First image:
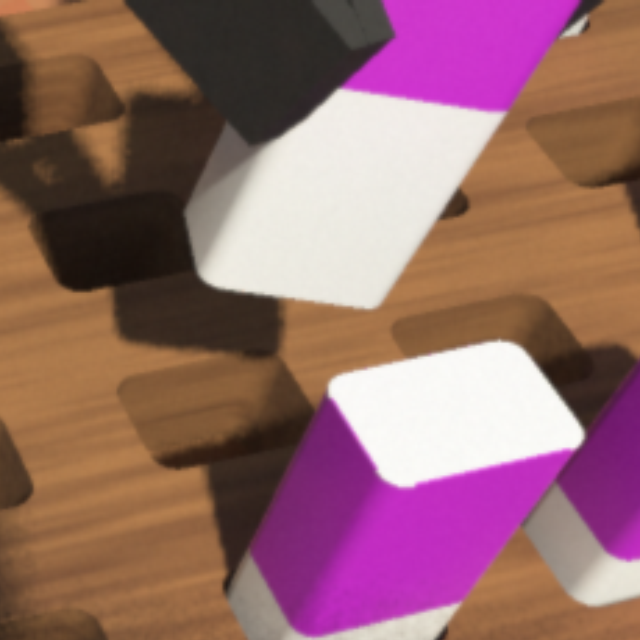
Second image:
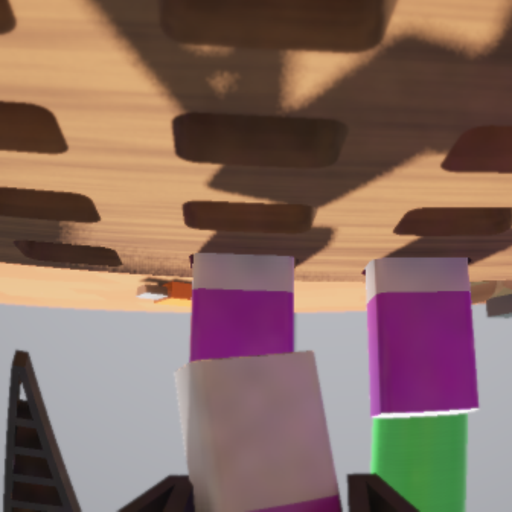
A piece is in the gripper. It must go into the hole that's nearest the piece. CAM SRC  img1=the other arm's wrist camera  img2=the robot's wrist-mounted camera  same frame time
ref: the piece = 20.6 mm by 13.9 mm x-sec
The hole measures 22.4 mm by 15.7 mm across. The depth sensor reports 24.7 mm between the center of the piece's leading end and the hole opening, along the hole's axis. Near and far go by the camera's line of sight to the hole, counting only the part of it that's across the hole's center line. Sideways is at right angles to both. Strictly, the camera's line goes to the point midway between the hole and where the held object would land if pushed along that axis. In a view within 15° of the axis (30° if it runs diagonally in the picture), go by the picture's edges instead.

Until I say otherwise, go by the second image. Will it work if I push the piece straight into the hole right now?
Not yet. Tilt the piece's rear end 9° left, pivoting on its tip. Twist it 17° counterclockwise, as seen from its rear end. Move the piece 1 mm towards the camera. Then slide it straight in.
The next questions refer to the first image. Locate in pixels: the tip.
[281, 255]
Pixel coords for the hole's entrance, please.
[218, 407]
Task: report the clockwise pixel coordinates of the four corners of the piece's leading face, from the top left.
[181, 201], [358, 227], [385, 312], [199, 286]
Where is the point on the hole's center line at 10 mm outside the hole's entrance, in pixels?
[242, 348]
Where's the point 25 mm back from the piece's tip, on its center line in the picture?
[403, 40]
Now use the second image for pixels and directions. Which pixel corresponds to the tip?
[243, 362]
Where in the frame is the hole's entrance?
[248, 218]
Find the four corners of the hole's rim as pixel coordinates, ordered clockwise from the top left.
[180, 199], [320, 204], [308, 234], [185, 229]
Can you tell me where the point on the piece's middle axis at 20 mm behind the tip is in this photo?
[262, 483]
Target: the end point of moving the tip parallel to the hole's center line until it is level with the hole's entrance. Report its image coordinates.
[246, 219]
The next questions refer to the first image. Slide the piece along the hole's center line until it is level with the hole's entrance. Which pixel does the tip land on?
[217, 412]
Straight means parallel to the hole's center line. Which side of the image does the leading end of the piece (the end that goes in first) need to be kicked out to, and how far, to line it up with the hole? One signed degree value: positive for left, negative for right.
-7°
